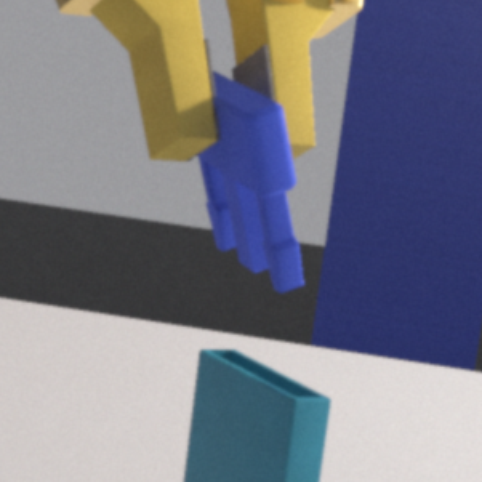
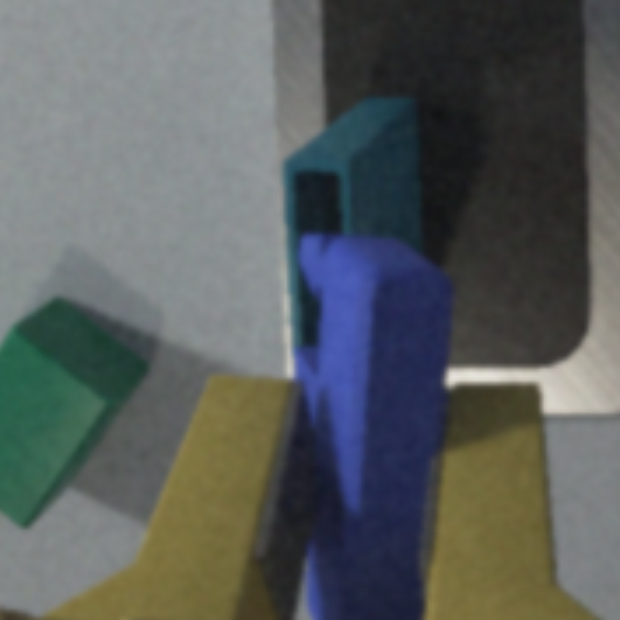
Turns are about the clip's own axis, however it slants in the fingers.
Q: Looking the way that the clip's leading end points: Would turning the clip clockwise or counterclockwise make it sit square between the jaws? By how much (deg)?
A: 6° counterclockwise
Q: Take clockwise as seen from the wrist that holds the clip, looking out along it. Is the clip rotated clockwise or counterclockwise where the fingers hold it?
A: clockwise
